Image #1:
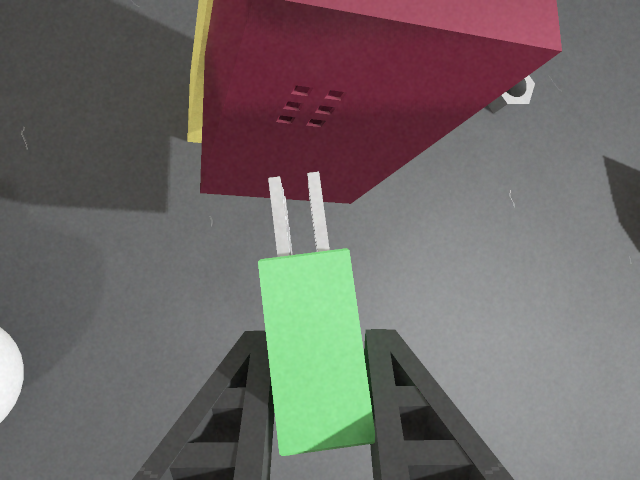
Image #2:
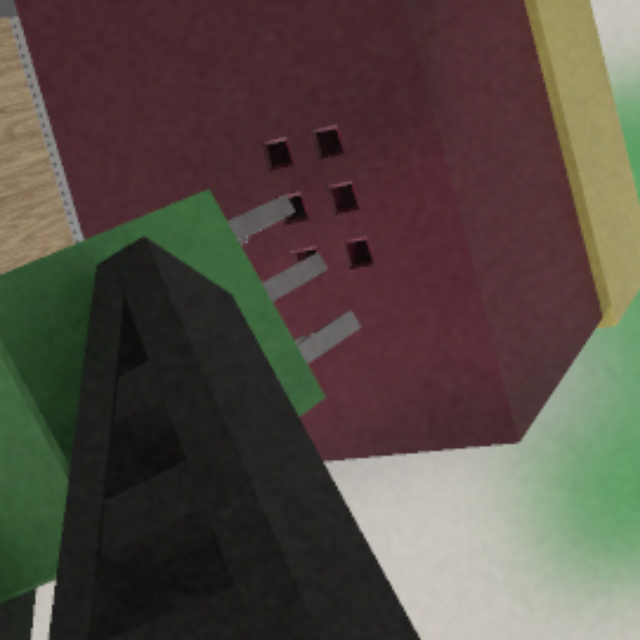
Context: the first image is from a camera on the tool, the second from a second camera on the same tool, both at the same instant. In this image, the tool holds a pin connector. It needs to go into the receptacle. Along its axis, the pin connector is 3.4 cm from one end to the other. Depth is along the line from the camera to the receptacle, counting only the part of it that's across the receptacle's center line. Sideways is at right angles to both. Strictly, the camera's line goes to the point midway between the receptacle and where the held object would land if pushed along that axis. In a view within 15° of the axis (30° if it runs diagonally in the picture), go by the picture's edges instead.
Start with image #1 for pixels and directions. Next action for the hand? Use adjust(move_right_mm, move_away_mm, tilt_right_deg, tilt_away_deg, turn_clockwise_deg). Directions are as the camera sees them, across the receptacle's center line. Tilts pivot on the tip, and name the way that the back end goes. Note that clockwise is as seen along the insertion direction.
adjust(2.1, 4.3, -7, -1, 17)
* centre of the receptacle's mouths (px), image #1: (309, 108)
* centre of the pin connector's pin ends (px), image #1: (295, 186)
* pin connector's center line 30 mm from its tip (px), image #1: (323, 407)
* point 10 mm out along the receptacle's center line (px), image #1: (309, 170)
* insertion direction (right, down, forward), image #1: [-0.01, -0.98, 0.19]
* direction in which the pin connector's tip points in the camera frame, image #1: [-0.13, -0.98, 0.16]
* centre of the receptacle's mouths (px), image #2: (317, 203)
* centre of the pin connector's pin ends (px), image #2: (293, 277)
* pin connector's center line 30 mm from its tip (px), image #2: (26, 428)
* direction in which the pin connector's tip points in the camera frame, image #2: [0.53, -0.24, 0.81]
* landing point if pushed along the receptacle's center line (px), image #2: (358, 235)
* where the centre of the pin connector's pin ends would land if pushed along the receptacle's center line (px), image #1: (295, 95)

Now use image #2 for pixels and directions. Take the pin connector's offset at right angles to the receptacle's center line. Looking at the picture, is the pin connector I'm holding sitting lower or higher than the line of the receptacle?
lower
